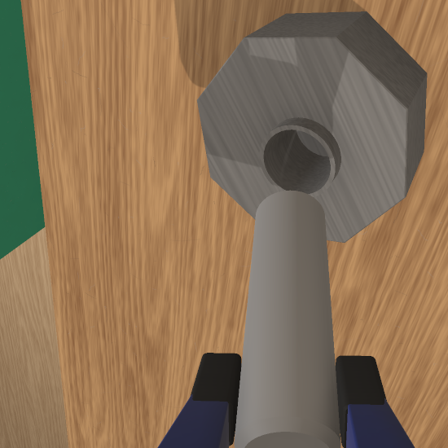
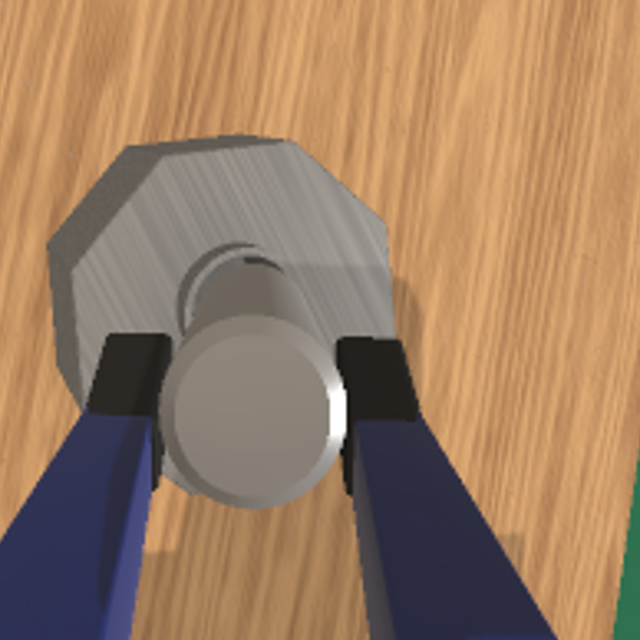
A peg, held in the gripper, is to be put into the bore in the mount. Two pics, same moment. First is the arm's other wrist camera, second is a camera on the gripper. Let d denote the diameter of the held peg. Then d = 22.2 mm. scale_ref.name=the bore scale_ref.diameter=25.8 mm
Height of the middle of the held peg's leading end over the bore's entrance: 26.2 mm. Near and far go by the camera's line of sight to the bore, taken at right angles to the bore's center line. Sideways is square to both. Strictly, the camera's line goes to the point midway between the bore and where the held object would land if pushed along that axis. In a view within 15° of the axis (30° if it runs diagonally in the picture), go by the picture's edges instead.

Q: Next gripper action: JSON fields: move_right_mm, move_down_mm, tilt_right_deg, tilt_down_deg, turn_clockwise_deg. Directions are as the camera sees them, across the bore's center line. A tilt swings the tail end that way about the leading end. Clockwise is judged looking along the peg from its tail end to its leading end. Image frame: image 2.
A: {"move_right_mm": 7.7, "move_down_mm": 4.7, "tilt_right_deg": 20, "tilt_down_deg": 6, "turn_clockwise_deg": 0}
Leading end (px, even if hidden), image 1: x=290, y=214
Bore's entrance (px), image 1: x=296, y=163
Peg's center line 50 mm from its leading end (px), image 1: x=288, y=339
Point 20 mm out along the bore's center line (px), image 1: x=275, y=188
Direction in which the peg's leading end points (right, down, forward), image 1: [0.03, -0.60, 0.80]
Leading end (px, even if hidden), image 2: x=253, y=319
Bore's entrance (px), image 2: x=245, y=311
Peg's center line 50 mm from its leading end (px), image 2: x=253, y=366
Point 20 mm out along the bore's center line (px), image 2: x=278, y=332
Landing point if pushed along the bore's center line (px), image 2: x=213, y=292
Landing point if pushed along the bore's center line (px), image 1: x=316, y=178
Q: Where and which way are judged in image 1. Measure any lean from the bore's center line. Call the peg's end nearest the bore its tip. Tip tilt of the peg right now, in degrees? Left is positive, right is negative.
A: +21°
